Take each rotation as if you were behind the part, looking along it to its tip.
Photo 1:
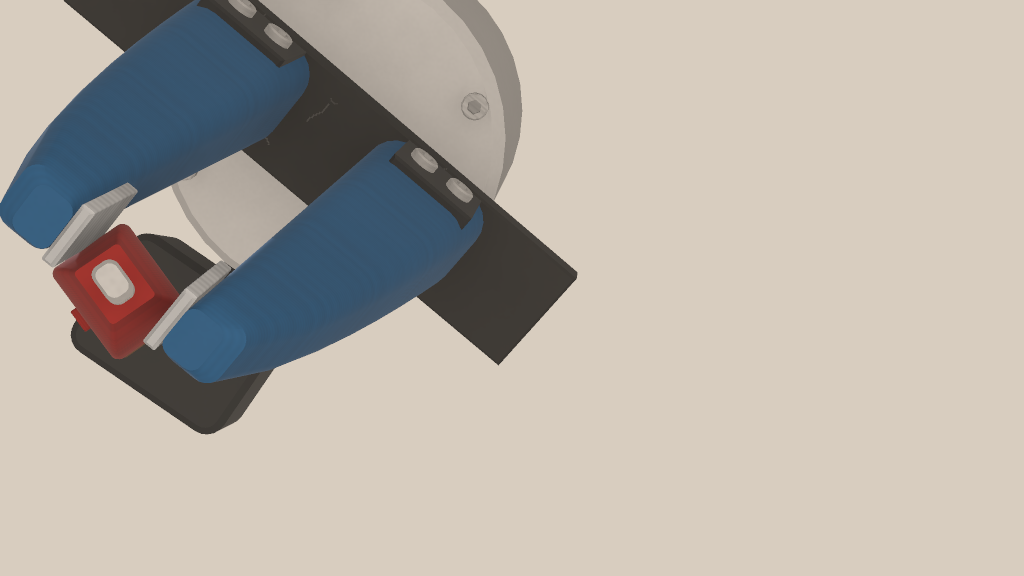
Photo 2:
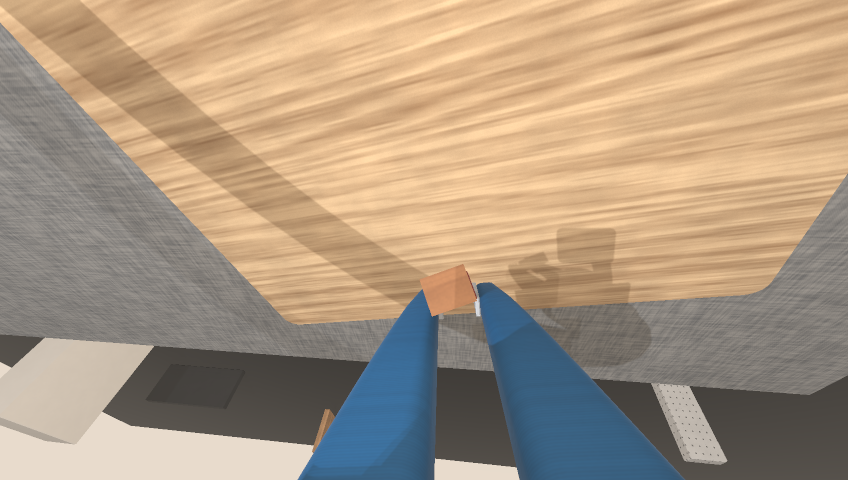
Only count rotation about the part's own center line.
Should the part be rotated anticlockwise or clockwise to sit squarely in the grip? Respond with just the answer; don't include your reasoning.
clockwise
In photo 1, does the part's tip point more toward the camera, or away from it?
toward
